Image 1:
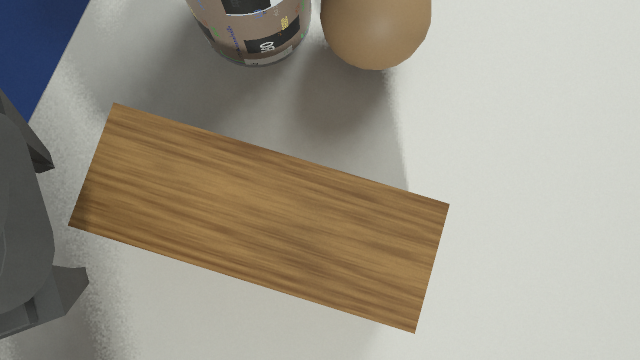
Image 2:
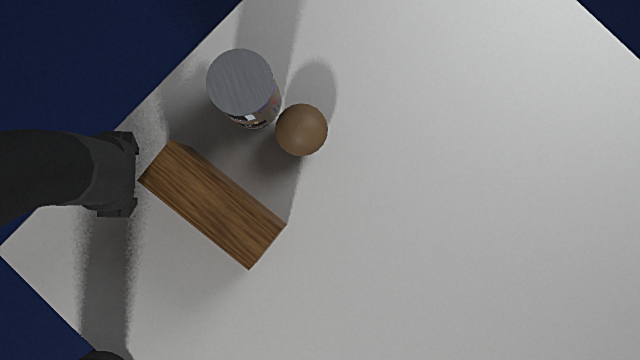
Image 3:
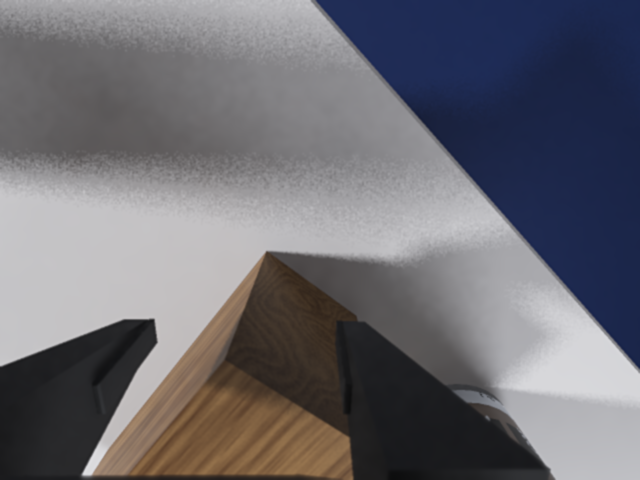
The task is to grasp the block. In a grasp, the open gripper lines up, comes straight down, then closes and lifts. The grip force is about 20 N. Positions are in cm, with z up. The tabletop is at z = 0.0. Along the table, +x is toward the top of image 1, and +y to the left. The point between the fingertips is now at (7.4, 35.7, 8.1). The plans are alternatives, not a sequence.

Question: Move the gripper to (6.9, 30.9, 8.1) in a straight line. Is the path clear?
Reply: No.

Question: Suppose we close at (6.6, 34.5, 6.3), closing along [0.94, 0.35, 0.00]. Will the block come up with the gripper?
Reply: No.

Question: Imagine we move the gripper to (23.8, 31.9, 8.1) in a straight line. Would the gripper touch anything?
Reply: Yes.

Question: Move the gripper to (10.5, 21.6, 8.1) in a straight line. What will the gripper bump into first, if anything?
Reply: The block
